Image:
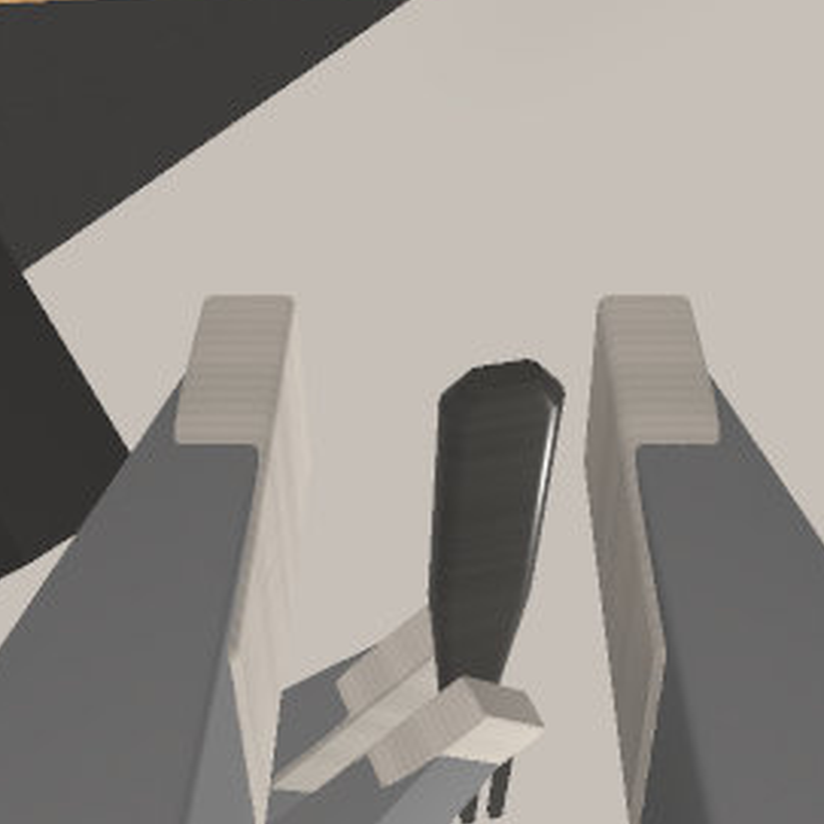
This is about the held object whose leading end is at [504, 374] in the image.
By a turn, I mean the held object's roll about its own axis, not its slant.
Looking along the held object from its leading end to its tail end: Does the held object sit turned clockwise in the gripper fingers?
yes

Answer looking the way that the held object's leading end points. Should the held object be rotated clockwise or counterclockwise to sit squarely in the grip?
clockwise

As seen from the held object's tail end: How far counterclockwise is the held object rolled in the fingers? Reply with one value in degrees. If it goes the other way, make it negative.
11

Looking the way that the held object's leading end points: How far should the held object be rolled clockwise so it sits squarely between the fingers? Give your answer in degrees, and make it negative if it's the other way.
11
